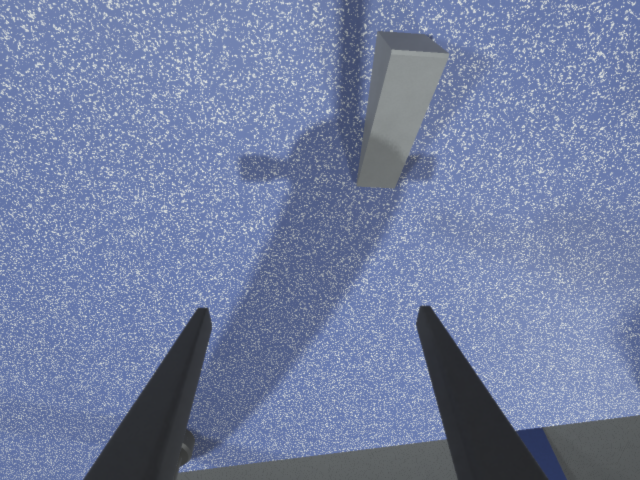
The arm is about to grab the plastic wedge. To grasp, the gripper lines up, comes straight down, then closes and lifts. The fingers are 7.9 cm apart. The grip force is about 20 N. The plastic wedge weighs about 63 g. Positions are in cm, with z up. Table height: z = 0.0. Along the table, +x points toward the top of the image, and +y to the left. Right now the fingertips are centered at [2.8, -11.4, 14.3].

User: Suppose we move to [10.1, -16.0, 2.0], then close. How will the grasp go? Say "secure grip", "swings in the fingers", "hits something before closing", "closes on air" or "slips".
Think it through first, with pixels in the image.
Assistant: Open fingertips: [323, 41] and [474, 41]
Their height above the table: 2.0 cm
Way in: clear.
The fingers overlap it by 3.0 cm from their tips.
Width at the pads: 2.6 cm
Once gripped, the pads press on it head-on.
Weight: about 63 g
Center of mass: [395, 103], 3.3 cm horizontally from the middle of where it's gripped
The pads can hold that.
Answer: secure grip

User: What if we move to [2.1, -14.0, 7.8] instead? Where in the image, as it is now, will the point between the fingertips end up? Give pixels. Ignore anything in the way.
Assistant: [363, 230]

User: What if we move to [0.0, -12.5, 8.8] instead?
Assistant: [334, 273]

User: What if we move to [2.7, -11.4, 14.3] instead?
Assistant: [314, 318]

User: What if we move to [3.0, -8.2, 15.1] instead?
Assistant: [225, 330]
